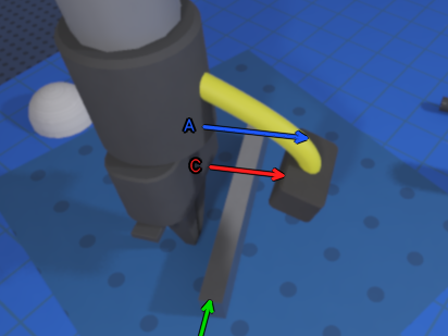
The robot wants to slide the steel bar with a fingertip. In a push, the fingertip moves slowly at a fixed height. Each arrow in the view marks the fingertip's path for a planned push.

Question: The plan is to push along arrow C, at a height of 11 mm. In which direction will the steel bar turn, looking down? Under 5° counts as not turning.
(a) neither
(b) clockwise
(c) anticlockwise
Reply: b

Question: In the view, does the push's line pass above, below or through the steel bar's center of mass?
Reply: Above it

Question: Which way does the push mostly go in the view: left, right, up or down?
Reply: right
